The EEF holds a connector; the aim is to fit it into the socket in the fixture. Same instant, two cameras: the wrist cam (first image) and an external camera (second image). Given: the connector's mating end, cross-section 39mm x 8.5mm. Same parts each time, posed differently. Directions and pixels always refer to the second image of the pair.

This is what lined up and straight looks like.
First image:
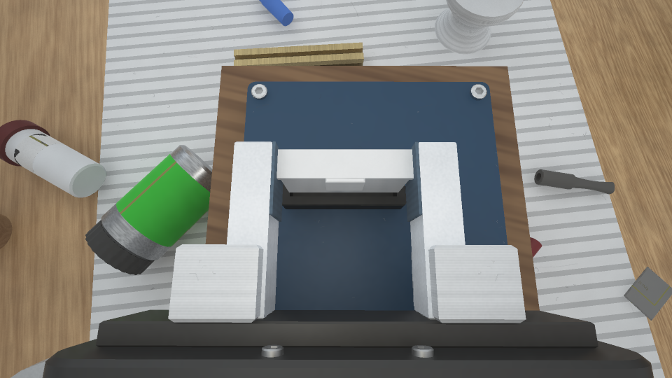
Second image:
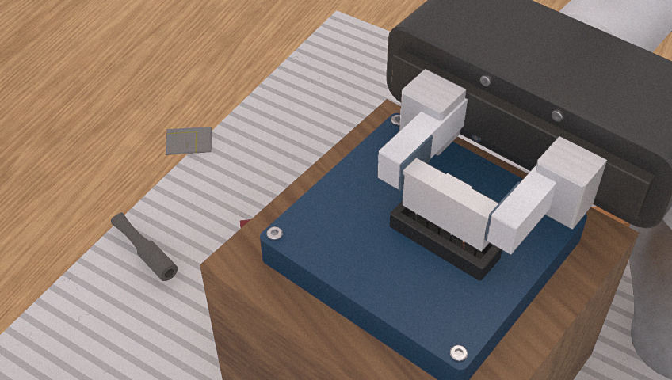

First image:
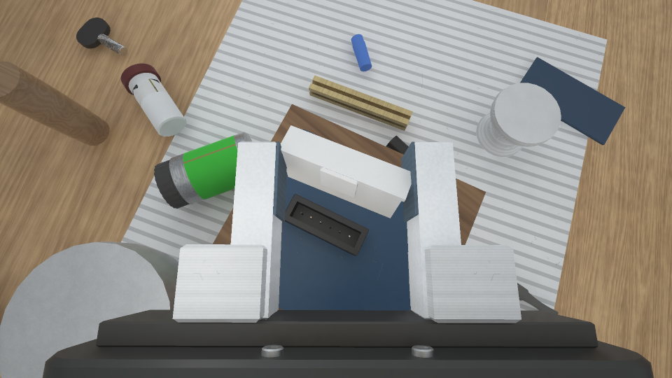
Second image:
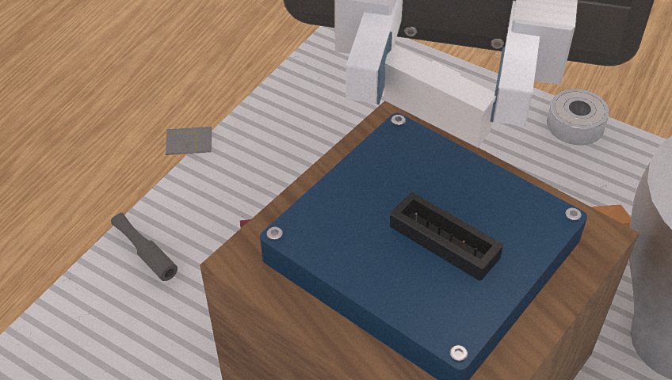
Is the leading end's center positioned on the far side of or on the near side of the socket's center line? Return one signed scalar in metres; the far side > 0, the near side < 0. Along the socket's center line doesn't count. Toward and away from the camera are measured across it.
-0.0045
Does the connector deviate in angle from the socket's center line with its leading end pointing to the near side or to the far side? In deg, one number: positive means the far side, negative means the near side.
8
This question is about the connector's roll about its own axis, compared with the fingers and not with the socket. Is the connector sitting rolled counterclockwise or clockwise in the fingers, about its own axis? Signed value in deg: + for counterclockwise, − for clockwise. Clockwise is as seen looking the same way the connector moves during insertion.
-23
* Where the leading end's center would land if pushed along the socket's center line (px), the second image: (423, 234)

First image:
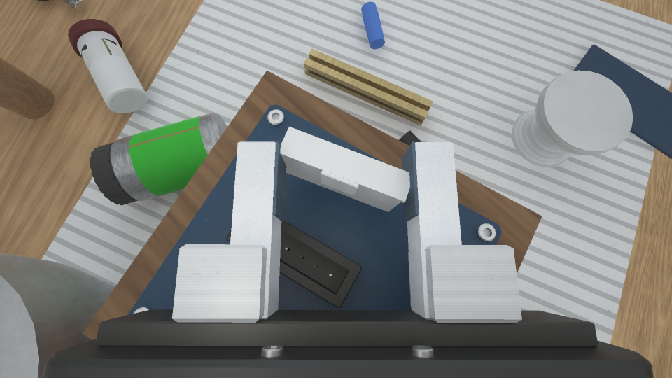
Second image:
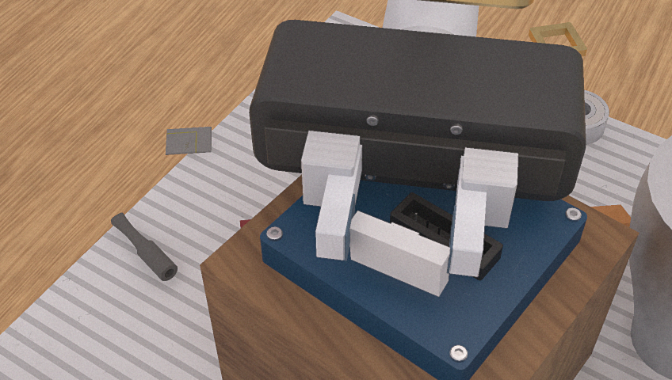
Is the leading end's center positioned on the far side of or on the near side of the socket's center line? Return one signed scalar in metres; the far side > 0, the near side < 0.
-0.0250
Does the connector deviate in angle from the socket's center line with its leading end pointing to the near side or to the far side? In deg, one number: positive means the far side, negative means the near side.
1
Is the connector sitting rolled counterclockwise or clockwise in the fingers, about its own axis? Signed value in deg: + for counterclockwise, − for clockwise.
-21
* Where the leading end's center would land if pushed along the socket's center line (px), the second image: (398, 272)

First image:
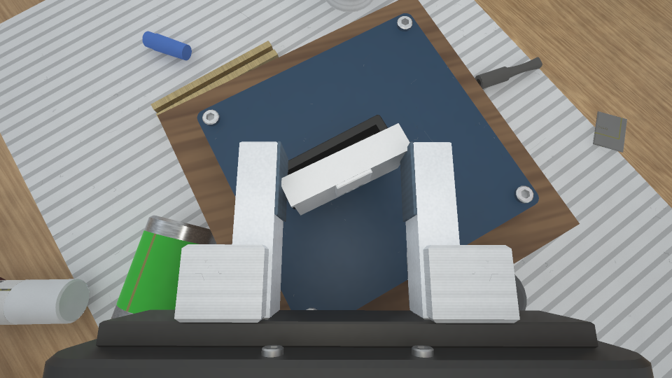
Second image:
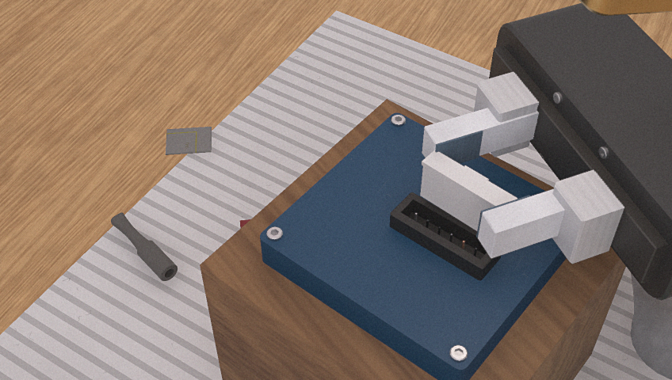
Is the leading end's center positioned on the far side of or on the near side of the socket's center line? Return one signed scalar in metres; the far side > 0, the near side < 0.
0.0077
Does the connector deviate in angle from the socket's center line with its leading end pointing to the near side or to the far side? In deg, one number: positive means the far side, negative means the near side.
0
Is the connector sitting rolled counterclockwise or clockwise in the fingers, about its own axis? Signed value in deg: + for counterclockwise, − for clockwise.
26
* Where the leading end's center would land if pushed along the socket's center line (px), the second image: (462, 216)

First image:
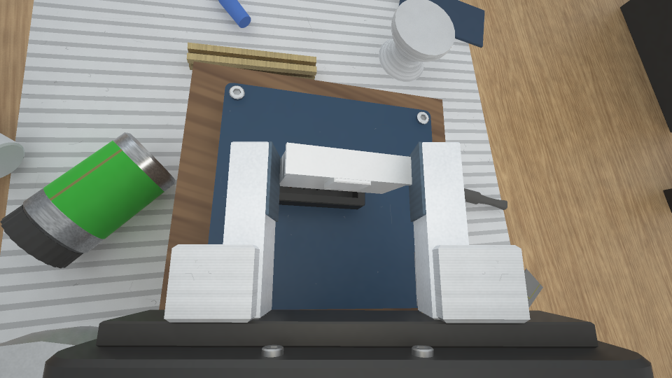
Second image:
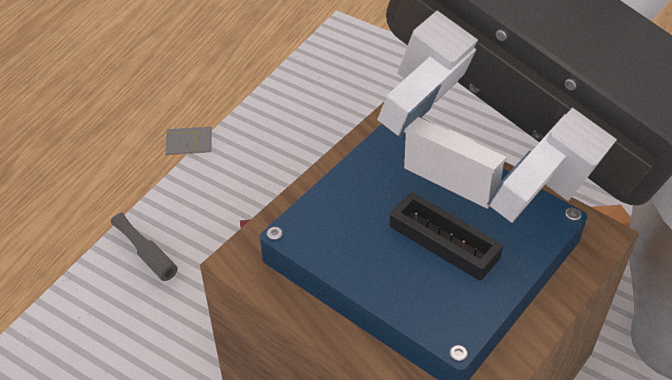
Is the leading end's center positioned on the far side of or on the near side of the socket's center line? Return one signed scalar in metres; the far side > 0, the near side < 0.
0.0046
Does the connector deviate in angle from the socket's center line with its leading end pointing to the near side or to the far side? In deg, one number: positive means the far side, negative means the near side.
-5
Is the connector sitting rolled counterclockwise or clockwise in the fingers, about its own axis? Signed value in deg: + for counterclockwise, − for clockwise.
-1
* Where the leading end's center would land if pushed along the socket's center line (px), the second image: (445, 219)

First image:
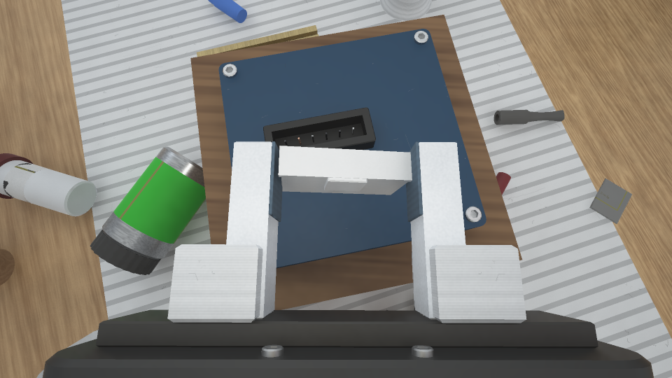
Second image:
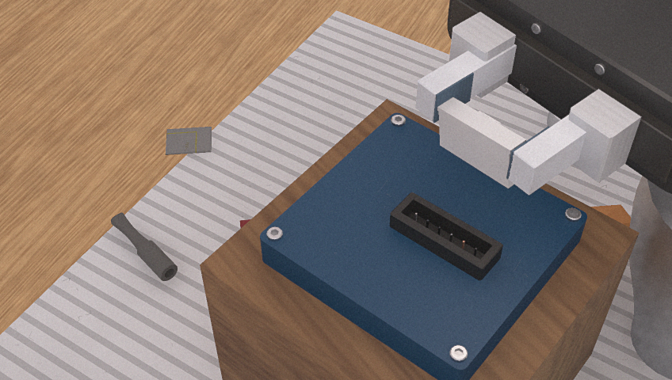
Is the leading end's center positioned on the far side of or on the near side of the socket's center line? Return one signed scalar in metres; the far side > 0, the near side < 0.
0.0250
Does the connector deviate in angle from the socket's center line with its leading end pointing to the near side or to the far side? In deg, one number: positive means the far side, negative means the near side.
-4
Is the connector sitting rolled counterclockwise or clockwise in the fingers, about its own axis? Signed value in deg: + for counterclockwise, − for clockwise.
0
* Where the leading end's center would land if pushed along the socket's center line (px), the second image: (475, 188)
